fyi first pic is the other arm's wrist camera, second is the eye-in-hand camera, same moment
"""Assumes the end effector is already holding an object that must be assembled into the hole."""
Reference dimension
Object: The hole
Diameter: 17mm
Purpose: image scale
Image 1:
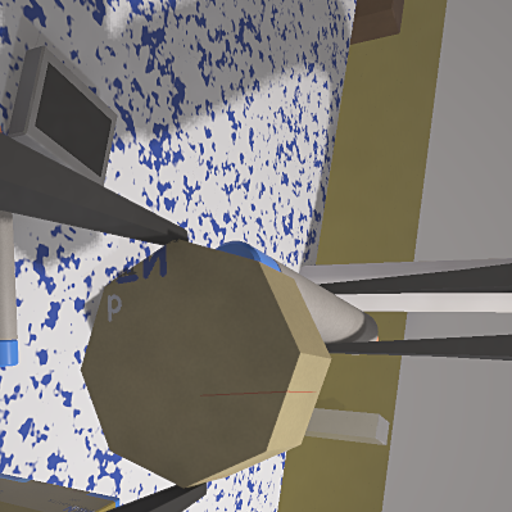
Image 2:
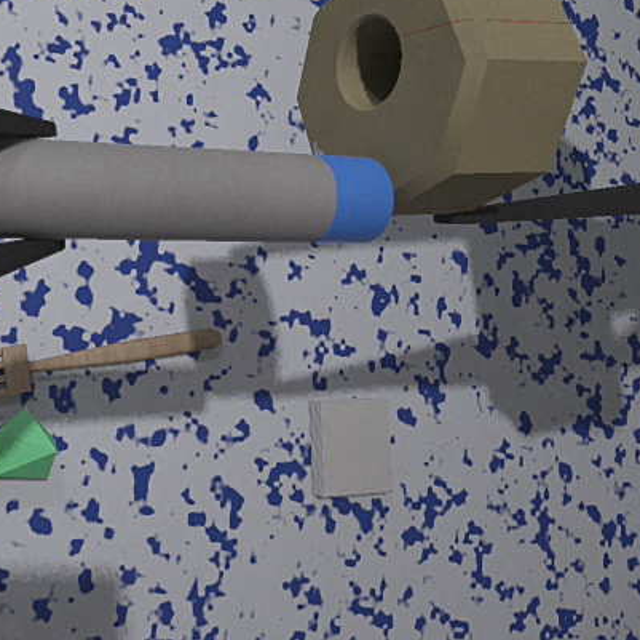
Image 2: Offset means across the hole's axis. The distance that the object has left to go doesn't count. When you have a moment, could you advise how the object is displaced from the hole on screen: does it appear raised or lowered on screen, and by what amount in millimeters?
Lowered, 26.4 mm
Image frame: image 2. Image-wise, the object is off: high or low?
Low
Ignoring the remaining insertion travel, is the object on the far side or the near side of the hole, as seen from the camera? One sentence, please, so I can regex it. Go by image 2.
It is on the near side.
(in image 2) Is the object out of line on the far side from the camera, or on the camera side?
On the camera side, 3.2 mm.
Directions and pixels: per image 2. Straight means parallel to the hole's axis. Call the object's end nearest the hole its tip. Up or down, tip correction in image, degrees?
Up 3°
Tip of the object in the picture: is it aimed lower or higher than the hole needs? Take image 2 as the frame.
lower
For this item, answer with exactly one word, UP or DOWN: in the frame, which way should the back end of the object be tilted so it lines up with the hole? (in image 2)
DOWN
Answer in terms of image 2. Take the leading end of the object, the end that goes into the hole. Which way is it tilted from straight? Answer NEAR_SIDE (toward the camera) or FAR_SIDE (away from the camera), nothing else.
FAR_SIDE
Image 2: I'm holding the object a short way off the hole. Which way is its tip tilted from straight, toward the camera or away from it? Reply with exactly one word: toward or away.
away
